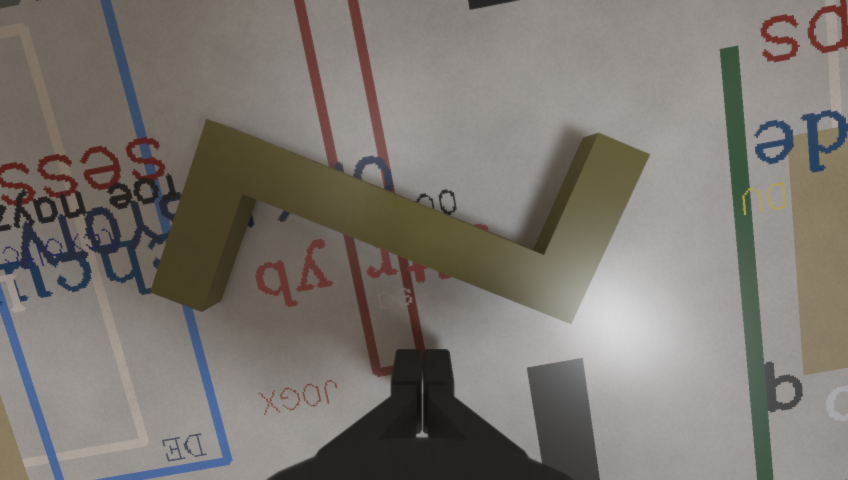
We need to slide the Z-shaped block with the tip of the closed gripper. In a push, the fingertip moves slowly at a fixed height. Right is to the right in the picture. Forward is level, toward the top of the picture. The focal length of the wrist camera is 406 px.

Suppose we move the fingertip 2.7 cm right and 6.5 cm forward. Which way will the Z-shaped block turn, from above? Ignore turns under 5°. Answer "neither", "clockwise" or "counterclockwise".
counterclockwise

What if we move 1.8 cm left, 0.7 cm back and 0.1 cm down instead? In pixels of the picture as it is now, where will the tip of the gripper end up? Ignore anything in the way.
[365, 393]

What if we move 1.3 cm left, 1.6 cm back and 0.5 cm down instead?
[381, 411]

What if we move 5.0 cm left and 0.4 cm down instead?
[264, 366]
